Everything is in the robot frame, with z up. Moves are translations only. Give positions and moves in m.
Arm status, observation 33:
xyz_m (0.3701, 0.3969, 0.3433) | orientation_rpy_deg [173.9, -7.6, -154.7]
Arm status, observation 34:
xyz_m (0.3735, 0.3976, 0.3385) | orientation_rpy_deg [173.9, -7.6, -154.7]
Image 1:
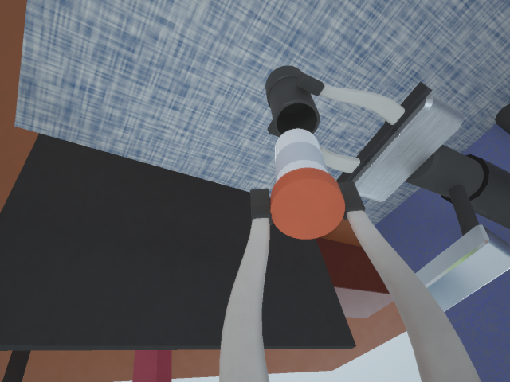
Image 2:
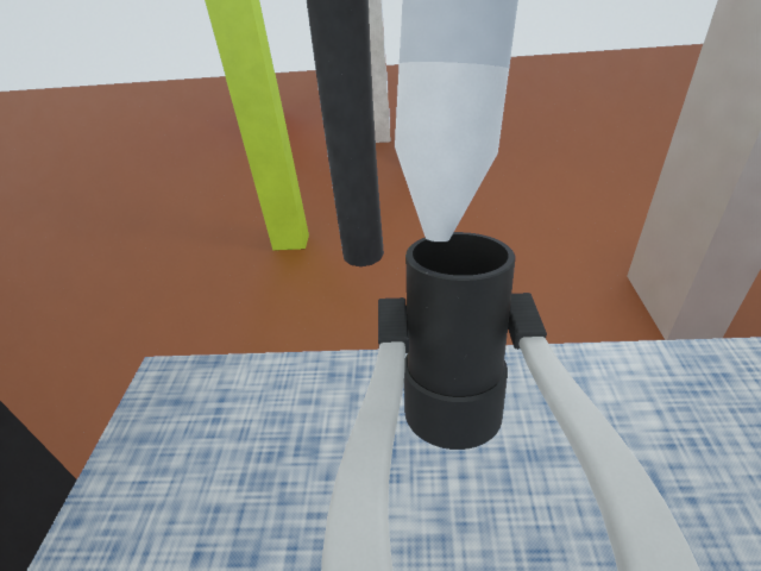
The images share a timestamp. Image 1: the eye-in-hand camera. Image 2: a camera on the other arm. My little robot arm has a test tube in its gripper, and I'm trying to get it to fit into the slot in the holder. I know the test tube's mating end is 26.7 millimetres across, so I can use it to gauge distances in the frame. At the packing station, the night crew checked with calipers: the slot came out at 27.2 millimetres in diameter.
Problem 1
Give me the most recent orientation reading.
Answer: [173.9, -7.6, -154.7]
